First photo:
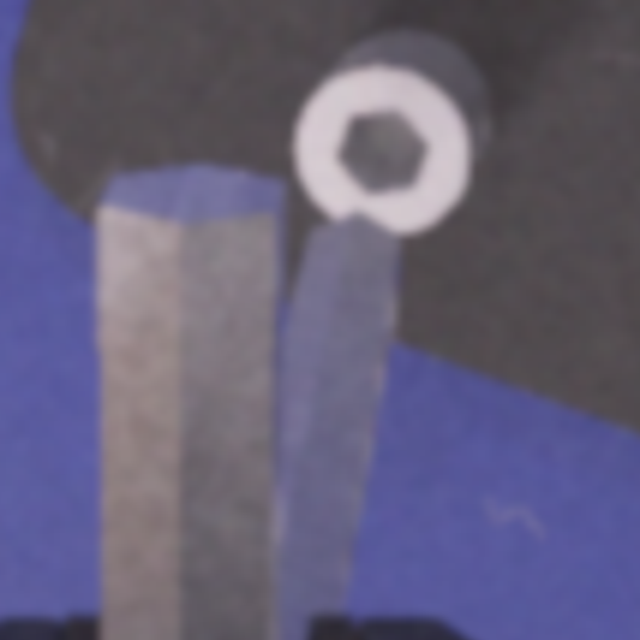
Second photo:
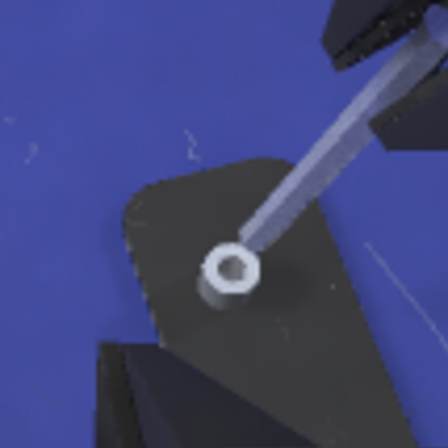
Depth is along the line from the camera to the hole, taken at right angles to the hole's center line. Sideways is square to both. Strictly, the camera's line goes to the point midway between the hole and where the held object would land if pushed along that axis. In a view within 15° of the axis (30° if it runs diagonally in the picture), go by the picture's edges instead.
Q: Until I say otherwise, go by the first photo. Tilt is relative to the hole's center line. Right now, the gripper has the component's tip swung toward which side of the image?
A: Left

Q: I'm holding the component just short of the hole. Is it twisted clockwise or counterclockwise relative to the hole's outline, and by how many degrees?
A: Counterclockwise, 17 degrees.

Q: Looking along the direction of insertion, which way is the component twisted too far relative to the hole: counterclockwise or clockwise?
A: counterclockwise

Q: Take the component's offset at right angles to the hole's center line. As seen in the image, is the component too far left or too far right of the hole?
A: Too far right

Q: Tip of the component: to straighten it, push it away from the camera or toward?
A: Toward
